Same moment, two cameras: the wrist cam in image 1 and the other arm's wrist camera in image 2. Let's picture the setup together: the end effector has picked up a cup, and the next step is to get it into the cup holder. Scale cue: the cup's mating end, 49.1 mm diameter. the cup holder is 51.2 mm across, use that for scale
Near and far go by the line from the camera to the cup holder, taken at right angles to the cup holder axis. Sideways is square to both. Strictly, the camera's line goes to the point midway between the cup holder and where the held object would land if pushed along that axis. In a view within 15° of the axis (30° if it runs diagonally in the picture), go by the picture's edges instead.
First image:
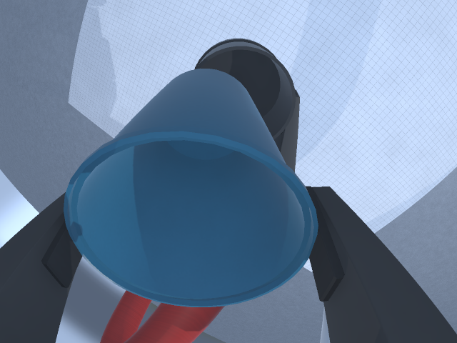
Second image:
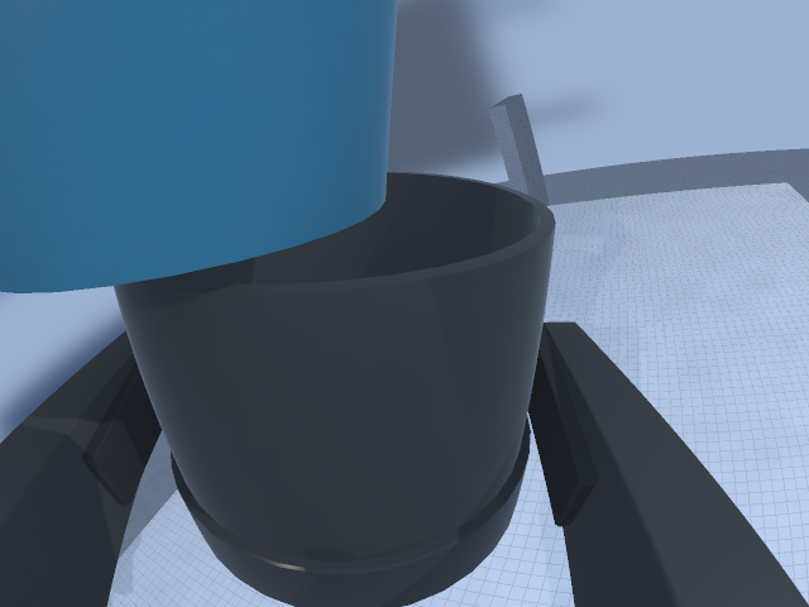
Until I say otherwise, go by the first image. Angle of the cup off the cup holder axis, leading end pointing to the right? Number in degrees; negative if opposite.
-2
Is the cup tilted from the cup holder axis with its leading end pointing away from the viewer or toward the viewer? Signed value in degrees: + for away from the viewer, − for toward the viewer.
0
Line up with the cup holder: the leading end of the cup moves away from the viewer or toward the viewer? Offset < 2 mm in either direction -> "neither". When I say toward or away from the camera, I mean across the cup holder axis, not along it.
toward
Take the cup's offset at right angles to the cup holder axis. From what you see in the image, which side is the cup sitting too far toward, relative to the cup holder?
The left
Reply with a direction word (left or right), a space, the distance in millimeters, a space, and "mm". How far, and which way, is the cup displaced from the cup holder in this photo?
left 16.9 mm
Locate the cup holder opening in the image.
(240, 101)
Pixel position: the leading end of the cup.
(204, 117)
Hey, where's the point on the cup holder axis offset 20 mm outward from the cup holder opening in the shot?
(242, 116)
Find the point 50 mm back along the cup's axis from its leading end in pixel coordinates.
(196, 176)
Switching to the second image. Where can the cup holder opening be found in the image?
(328, 203)
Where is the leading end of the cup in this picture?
(171, 204)
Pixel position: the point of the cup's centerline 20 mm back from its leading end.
(162, 29)
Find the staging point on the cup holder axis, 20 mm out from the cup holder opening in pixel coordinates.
(322, 43)
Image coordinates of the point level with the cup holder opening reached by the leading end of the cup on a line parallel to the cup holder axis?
(175, 229)
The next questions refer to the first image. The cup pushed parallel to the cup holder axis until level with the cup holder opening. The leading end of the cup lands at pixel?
(205, 115)
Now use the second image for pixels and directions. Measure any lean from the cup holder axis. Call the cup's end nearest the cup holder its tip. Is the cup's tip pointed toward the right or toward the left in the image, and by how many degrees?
Toward the left, 2°
